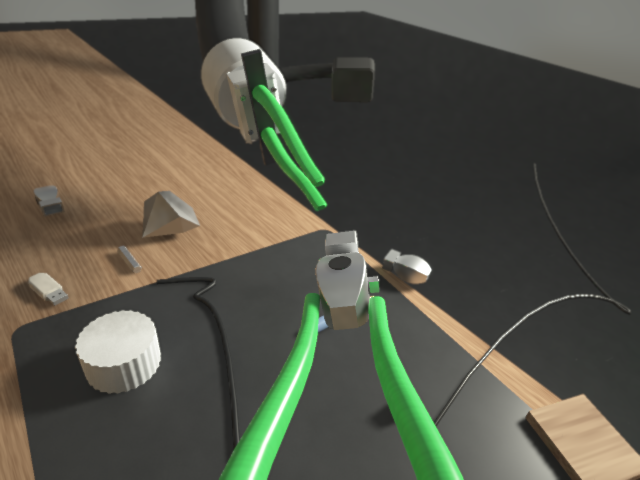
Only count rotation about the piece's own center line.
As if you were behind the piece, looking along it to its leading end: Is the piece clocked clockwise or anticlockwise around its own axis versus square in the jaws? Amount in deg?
anticlockwise, 11 degrees

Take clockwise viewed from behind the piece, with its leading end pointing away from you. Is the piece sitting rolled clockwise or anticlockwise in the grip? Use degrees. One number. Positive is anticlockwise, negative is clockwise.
11

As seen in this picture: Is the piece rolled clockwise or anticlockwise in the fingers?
anticlockwise
